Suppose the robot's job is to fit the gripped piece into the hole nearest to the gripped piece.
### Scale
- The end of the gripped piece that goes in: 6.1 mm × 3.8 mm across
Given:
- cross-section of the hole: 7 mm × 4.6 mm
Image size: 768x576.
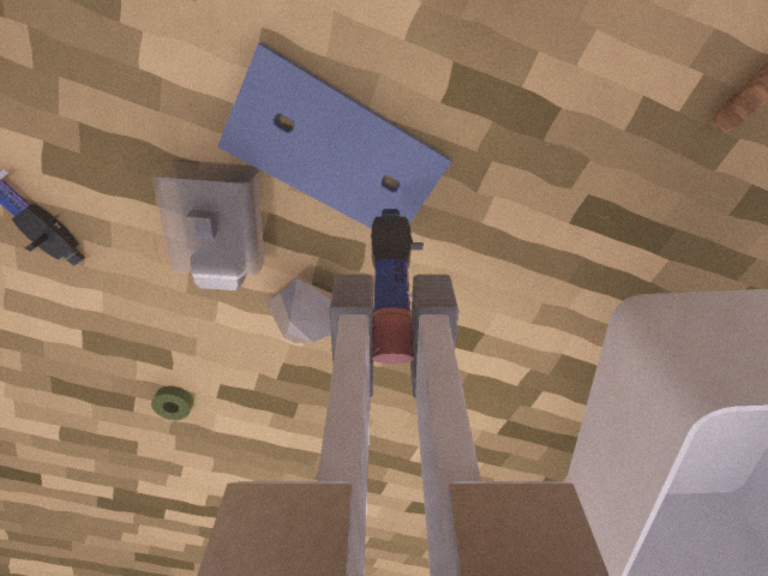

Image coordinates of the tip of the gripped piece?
(390,213)
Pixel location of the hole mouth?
(390,184)
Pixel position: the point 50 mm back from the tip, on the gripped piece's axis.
(392,318)
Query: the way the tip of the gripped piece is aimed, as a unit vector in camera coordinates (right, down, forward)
[0.00, -0.65, 0.76]
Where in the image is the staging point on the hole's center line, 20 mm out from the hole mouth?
(391,205)
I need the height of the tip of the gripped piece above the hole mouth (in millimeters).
27 mm
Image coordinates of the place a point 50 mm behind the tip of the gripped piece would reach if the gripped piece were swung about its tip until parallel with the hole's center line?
(392,299)
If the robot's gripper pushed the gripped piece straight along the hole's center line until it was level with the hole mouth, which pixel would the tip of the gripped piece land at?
(389,183)
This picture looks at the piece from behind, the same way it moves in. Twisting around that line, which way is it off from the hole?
Counterclockwise.
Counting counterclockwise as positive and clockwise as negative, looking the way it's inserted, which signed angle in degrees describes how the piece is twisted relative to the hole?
31°
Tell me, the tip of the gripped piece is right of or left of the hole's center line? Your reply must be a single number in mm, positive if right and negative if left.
0
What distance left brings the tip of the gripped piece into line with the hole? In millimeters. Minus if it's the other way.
0
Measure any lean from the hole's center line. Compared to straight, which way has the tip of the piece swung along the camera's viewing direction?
Toward the camera
